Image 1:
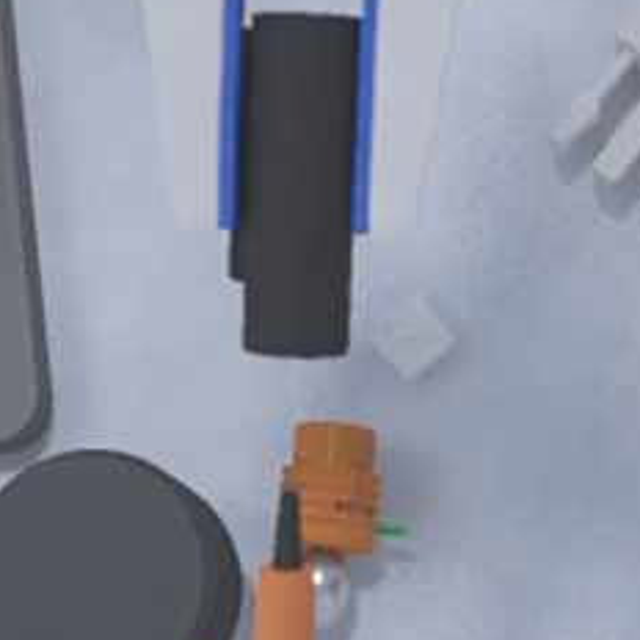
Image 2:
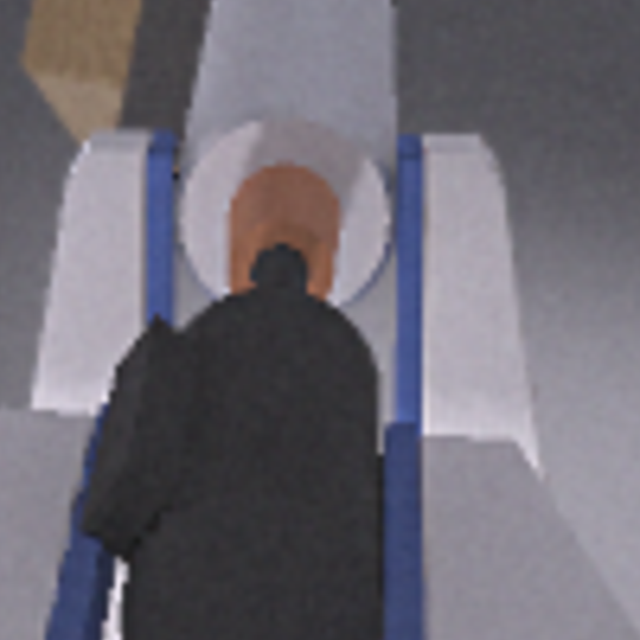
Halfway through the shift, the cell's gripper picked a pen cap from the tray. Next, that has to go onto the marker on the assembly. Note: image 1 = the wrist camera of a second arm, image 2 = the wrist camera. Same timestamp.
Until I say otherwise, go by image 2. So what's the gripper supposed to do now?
It's lined up and straight, so guide it straight on.
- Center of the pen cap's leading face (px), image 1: [295, 352]
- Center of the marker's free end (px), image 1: [289, 492]
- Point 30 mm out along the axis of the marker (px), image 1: [300, 190]
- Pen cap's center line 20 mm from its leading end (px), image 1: [302, 147]
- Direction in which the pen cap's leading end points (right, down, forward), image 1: [-0.04, 0.98, 0.19]
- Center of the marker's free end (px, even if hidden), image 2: [277, 312]
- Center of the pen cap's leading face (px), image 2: [271, 391]
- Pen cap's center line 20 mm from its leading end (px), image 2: [259, 522]
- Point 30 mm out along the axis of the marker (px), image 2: [261, 494]
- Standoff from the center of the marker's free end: 14.2 mm
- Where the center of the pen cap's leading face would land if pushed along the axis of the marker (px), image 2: [277, 313]
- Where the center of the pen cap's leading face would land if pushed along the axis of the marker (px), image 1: [290, 492]
